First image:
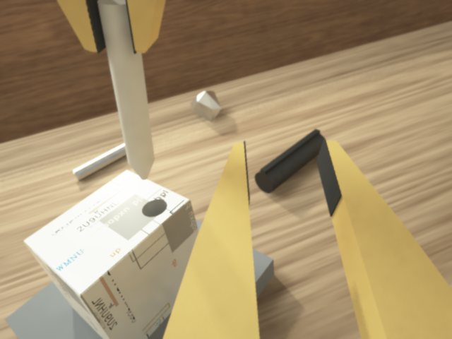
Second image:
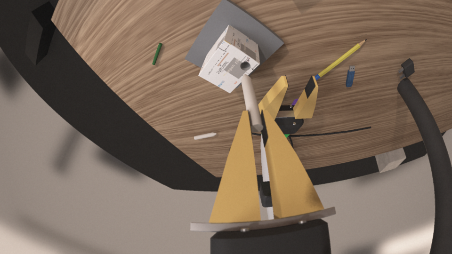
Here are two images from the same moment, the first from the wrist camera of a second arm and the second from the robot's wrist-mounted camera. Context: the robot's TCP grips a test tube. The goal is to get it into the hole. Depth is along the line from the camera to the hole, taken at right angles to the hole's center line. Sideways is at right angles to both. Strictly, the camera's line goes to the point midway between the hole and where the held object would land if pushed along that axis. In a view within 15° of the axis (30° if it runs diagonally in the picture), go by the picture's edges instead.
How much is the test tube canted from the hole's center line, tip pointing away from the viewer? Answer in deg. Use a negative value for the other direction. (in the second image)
-1

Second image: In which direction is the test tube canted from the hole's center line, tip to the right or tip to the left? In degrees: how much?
left, 9 degrees
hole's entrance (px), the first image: [154, 207]
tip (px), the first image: [144, 178]
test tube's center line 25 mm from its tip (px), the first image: [137, 133]
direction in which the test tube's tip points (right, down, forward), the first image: [-0.02, 0.79, 0.62]
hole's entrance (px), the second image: [245, 66]
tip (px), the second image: [245, 74]
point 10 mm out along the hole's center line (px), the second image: [245, 70]
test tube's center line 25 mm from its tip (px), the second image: [248, 88]
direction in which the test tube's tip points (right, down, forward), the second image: [-0.04, -0.80, 0.59]
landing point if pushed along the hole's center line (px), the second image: [245, 66]
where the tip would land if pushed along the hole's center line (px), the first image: [154, 207]

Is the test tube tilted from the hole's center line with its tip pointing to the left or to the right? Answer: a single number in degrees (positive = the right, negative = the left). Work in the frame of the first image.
-8
